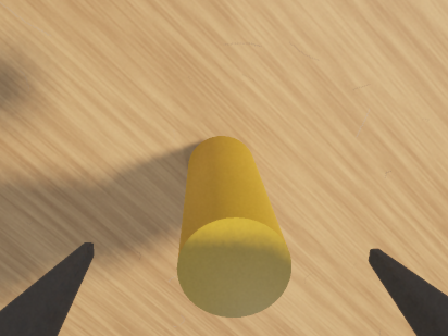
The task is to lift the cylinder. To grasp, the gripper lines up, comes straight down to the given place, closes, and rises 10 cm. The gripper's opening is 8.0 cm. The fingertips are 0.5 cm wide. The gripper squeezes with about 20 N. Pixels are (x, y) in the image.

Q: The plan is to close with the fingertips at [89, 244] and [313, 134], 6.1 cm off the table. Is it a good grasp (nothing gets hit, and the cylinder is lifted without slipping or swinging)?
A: No
